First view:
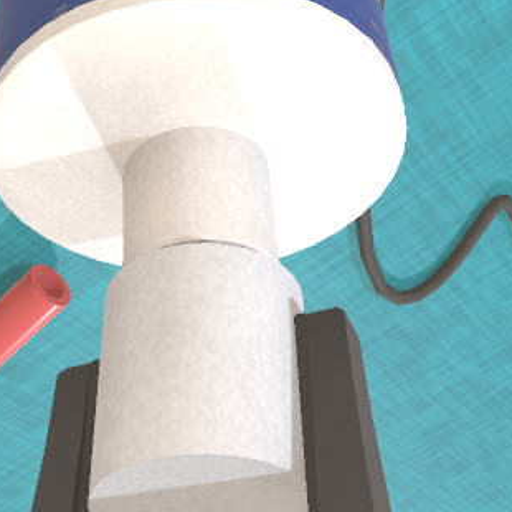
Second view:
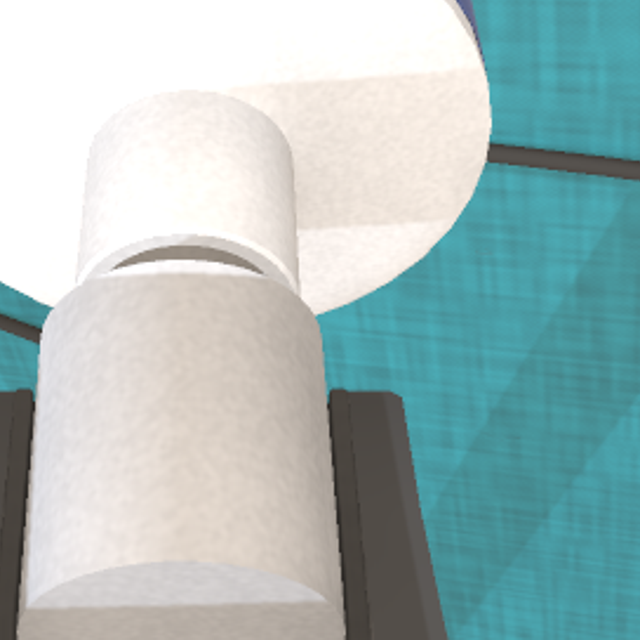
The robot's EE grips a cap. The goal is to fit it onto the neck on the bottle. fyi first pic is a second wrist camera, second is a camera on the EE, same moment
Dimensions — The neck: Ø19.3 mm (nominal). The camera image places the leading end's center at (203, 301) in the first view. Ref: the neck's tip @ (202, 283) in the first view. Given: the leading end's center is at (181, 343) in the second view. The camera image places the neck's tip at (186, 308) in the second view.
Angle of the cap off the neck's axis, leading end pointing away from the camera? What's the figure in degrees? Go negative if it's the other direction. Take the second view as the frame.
-4

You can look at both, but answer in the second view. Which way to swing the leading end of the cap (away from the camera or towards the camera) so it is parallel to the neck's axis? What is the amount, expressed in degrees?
away, 4 degrees

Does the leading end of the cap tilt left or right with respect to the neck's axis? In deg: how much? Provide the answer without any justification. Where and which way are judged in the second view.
left, 1 degree

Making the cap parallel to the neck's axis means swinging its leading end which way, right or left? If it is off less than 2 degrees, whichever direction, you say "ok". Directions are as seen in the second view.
ok

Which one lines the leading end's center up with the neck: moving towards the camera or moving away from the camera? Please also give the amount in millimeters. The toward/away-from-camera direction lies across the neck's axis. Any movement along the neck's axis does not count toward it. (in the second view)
towards, 0.8 mm

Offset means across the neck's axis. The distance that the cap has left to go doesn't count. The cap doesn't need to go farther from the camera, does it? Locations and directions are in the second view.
No, it doesn't.
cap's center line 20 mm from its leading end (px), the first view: (203, 462)
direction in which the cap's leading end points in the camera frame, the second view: [0.00, -0.71, 0.71]
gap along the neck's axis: 3.1 mm
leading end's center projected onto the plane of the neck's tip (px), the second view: (182, 314)
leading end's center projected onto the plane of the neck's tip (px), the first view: (202, 279)

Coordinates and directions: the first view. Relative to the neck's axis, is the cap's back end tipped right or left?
left
